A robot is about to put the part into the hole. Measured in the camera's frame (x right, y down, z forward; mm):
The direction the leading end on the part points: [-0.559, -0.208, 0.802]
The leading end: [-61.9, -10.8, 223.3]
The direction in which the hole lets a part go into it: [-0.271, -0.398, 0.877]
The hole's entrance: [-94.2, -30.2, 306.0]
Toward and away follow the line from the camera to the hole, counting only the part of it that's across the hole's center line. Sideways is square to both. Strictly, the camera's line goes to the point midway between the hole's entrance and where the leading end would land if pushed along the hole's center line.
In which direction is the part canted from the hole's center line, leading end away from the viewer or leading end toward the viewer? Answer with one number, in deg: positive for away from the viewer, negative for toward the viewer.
10
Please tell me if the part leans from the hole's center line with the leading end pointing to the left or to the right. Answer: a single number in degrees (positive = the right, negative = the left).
-18
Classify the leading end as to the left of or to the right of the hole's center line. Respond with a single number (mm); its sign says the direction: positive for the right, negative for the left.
7.1
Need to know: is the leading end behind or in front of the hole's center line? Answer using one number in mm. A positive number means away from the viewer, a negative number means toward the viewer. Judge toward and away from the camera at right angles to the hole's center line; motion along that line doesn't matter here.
-17.2
